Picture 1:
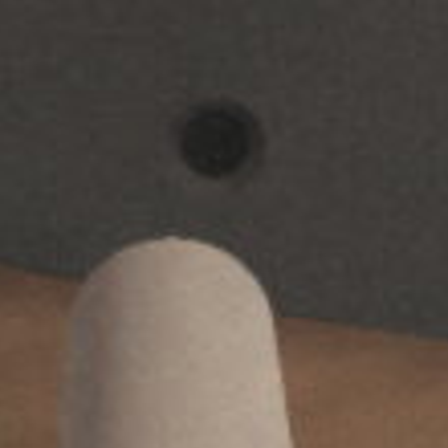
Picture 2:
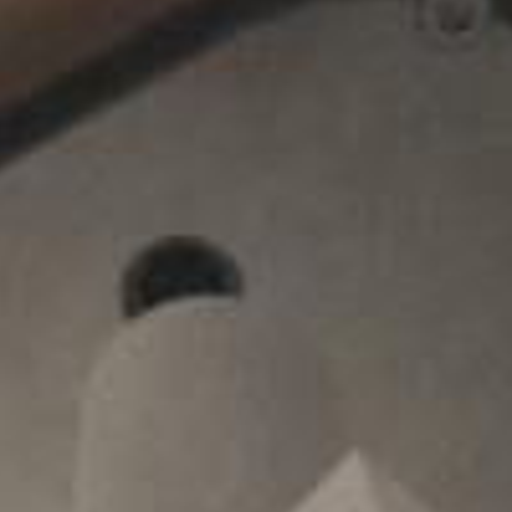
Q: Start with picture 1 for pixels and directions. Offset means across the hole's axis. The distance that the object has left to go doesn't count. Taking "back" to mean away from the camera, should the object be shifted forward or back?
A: forward
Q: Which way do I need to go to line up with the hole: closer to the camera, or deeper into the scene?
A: Closer to the camera.
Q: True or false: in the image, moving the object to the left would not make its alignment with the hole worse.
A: False
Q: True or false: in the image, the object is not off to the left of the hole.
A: False
